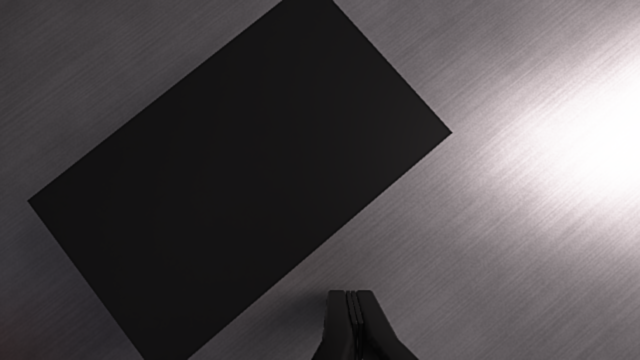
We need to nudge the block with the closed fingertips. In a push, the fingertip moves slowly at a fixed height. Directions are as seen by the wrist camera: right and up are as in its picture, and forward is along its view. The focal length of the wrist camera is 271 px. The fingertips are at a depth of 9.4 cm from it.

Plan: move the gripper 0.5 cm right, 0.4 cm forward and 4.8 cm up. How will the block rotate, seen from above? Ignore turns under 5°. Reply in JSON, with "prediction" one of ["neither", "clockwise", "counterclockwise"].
{"prediction": "counterclockwise"}

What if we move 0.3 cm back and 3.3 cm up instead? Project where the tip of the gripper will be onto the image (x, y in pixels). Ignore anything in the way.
[351, 213]

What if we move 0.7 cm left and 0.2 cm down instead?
[328, 313]

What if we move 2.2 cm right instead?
[414, 307]
